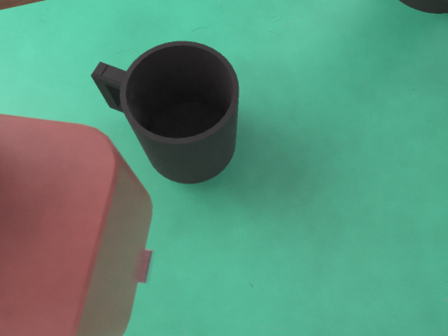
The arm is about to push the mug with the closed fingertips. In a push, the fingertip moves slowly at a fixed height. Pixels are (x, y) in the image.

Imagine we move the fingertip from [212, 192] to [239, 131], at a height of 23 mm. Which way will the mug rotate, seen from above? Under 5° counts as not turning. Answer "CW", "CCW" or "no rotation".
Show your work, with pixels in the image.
In the image, it goes mostly up.
The center of mass is at [178, 118]. Projected to the push's height, it's at [180, 125].
The push's line passes right of the center of mass.
Pushing up, right of the center of mass, turns it counterclockwise.
Answer: CCW
